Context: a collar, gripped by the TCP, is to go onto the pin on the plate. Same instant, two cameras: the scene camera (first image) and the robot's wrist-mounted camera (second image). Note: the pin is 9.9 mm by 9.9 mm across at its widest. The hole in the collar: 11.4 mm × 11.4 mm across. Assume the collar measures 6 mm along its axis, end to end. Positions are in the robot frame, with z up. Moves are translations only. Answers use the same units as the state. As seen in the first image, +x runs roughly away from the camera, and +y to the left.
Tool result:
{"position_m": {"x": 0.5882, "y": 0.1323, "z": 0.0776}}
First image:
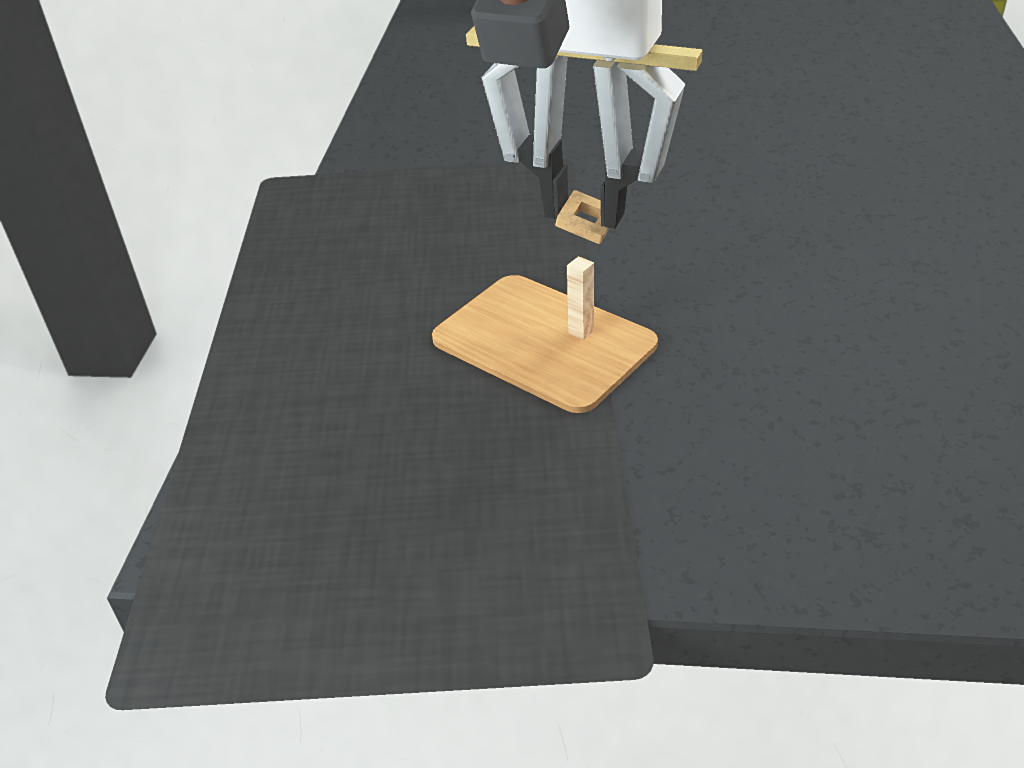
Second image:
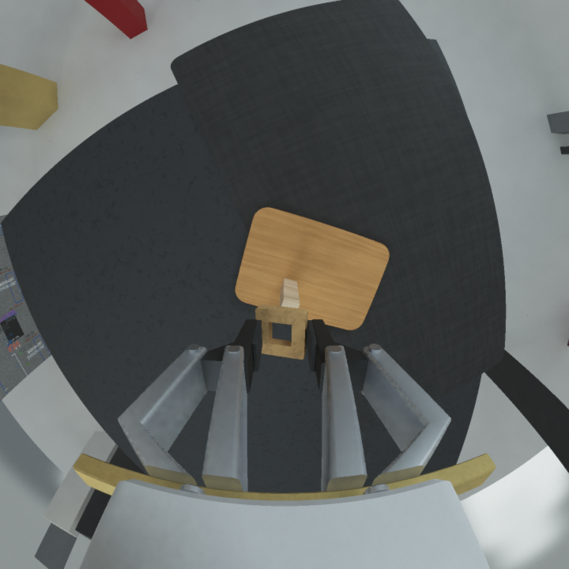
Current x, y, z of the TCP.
{"x": 0.5882, "y": 0.1323, "z": 0.0776}
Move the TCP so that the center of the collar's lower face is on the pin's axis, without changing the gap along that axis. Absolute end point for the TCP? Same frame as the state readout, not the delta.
{"x": 0.5906, "y": 0.1346, "z": 0.0776}
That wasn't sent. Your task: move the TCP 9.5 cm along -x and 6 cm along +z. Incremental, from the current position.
{"x": -0.0950, "y": 0.0000, "z": 0.0600}
